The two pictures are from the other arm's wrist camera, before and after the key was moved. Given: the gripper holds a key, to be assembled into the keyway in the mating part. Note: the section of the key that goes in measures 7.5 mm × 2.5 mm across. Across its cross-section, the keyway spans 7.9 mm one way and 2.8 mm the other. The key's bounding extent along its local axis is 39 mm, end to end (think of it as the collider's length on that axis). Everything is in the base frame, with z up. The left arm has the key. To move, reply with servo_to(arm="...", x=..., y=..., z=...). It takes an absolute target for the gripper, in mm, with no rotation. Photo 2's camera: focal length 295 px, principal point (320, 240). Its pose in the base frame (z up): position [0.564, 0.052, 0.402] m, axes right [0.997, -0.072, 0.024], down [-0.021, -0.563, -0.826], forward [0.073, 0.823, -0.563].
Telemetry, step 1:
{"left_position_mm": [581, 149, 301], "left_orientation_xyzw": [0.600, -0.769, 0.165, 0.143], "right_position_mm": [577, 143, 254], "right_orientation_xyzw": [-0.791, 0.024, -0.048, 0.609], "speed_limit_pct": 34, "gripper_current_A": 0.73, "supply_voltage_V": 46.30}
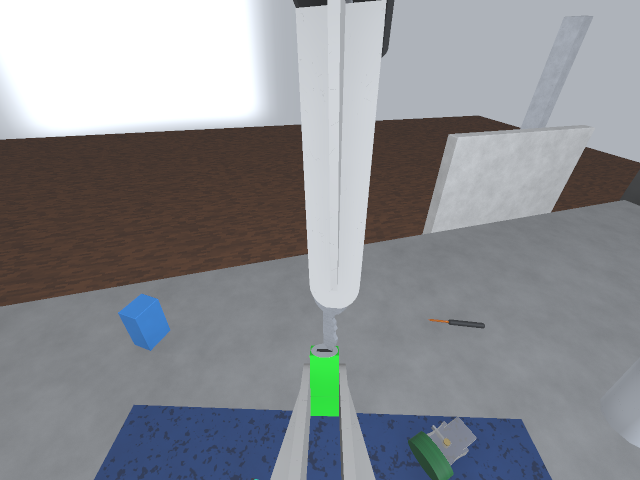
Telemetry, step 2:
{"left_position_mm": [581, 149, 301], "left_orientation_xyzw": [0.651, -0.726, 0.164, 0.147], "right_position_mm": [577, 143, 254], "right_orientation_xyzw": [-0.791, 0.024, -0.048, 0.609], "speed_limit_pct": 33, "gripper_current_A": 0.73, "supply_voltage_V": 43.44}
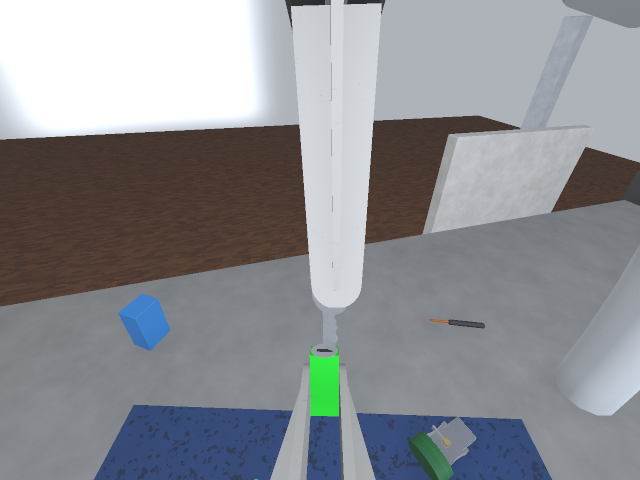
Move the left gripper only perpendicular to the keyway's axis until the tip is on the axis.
servo_to(arm="left", x=578, y=149, z=301)
